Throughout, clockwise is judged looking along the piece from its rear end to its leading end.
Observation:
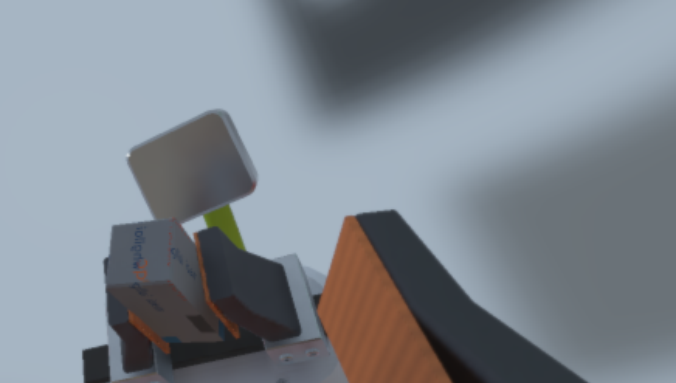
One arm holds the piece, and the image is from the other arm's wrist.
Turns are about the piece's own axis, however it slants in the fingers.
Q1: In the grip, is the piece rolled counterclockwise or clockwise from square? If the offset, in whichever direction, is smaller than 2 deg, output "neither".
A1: Counterclockwise
